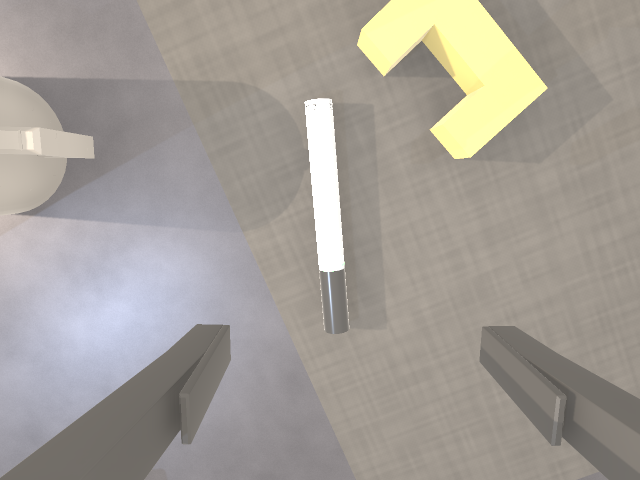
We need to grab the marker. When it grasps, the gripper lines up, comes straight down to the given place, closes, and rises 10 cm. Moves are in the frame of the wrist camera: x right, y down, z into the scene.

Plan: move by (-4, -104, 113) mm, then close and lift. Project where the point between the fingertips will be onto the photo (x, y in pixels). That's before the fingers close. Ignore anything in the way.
(331, 116)

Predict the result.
It's held firmly, and lifts cleanly.

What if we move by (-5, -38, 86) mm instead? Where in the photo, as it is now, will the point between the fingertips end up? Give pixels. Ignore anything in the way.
(330, 226)

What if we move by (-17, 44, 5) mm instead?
(299, 479)
